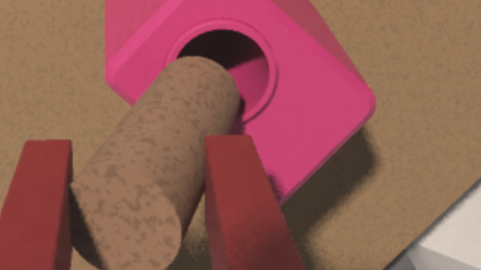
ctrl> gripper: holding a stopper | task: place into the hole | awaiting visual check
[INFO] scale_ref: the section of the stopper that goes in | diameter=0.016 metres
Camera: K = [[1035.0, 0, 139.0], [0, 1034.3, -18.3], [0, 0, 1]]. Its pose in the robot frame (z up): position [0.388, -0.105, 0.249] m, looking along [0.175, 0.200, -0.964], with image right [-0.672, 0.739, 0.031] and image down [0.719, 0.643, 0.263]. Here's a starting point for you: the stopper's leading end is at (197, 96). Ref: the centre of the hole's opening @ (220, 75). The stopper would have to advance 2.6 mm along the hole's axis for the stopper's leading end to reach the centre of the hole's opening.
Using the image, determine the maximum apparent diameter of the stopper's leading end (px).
86 px
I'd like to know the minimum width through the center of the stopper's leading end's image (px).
75 px
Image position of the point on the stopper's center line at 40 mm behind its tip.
(122, 221)
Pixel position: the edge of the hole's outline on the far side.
(232, 119)
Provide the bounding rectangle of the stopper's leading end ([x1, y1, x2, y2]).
[156, 56, 239, 134]
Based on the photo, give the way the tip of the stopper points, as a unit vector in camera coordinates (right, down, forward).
[0.30, -0.32, 0.90]
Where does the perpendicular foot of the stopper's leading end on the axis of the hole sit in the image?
(222, 80)
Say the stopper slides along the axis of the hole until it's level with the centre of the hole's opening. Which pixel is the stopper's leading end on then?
(195, 90)
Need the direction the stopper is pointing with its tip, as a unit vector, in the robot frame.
[-0.28, 0.20, -0.94]
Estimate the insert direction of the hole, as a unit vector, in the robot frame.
[0.00, 0.00, -1.00]
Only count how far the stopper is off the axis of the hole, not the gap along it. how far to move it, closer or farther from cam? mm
closer, 1.5 mm
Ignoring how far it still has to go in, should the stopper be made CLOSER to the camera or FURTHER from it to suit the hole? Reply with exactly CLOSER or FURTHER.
CLOSER
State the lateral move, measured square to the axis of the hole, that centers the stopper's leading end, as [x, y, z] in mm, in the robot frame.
[-4.8, 1.3, 0.0]
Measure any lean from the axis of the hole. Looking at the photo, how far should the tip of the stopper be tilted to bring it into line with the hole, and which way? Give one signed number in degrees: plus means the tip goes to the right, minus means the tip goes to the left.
-20°
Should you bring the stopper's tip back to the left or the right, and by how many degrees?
The left, 20°
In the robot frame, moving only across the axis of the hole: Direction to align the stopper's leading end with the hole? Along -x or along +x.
-x
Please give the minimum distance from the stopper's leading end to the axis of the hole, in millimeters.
5.0 mm
